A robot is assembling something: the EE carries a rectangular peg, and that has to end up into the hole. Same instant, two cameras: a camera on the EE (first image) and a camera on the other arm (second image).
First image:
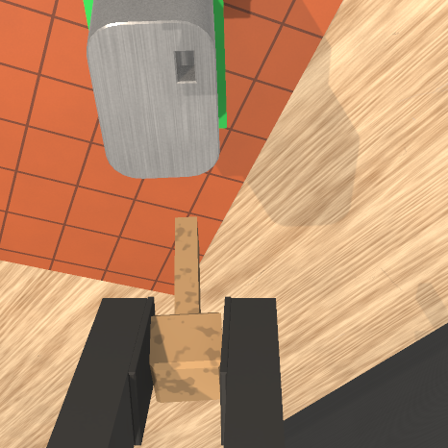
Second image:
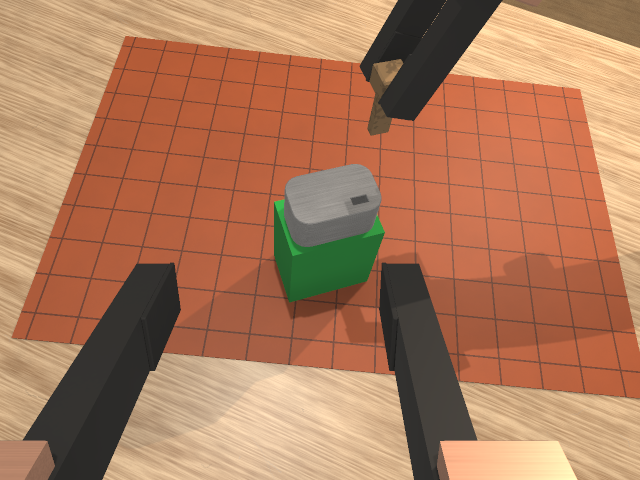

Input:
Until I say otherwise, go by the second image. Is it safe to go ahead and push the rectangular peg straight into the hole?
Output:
Yes. It's lined up and straight, so guide it straight in.

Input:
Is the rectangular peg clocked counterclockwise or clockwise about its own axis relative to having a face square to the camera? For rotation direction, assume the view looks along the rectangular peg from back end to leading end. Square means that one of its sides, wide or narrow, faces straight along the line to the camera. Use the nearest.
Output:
Counterclockwise
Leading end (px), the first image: (187, 232)
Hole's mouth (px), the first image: (185, 67)
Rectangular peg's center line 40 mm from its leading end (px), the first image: (188, 376)
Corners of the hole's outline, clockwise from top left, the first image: (175, 52), (193, 51), (195, 81), (177, 82)
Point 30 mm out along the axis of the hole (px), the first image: (186, 132)
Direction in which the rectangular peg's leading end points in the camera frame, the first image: [-0.06, -0.75, 0.65]
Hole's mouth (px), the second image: (359, 199)
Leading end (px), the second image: (377, 130)
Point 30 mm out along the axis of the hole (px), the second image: (366, 171)
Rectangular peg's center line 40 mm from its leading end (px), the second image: (392, 73)
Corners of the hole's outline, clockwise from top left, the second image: (350, 198), (365, 194), (368, 201), (353, 205)
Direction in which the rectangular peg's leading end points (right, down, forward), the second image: [-0.08, 0.49, 0.87]
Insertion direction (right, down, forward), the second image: [-0.08, 0.49, 0.87]
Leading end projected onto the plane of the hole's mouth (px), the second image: (359, 199)
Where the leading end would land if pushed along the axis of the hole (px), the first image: (185, 67)
